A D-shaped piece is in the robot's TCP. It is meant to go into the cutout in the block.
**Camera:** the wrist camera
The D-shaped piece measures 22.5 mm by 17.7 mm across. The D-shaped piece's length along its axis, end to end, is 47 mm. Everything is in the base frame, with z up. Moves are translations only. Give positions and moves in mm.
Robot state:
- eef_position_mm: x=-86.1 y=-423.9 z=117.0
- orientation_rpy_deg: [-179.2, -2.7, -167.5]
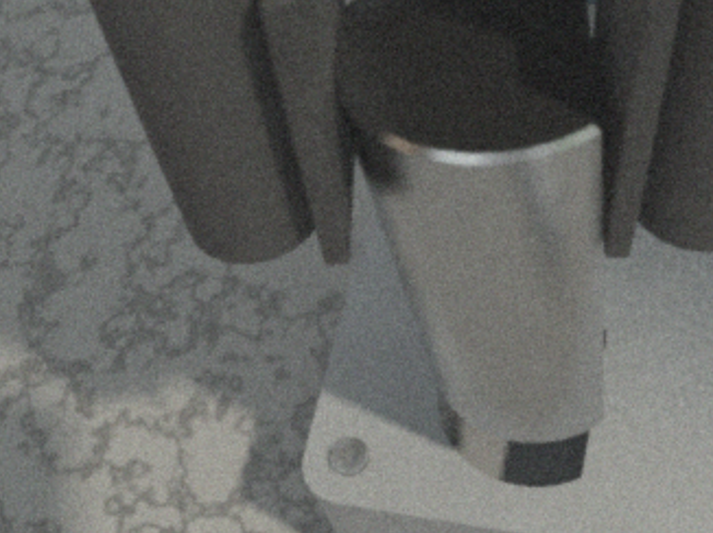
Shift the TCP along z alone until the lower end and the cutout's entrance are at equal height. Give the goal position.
x=-86.1 y=-423.9 z=105.7
